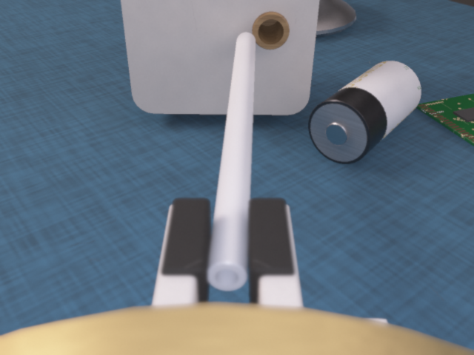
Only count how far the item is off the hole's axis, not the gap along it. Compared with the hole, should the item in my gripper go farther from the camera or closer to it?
It should go closer to the camera.
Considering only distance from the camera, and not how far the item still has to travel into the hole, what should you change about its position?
Move it closer to the camera
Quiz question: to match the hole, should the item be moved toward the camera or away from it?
Toward it
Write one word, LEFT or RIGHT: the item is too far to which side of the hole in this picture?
LEFT
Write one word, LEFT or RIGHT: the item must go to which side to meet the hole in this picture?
RIGHT
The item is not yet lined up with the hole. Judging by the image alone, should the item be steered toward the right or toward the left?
Toward the right
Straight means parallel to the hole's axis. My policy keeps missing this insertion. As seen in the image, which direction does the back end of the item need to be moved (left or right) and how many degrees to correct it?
Right, 2 degrees
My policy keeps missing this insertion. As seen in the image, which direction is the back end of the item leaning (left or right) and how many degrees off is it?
Left, 2 degrees
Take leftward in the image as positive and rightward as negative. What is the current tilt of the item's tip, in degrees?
-2°
